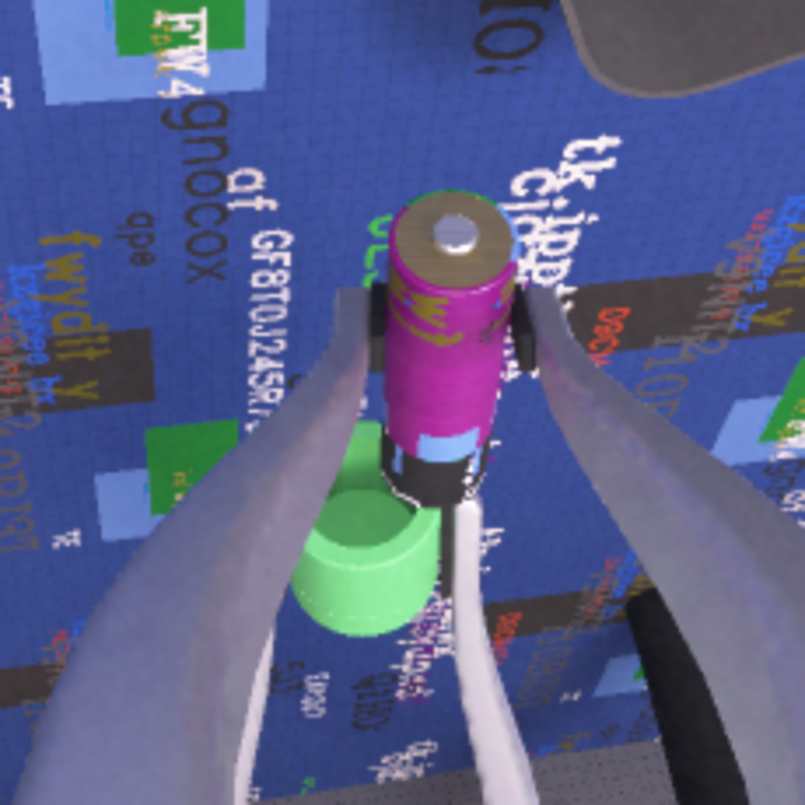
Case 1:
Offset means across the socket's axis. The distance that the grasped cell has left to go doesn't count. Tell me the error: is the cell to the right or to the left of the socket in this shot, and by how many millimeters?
To the right, 9.9 millimeters

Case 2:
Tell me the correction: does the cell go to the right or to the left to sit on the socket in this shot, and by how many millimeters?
To the left, 9.9 millimeters

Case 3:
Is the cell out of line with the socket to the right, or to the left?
right
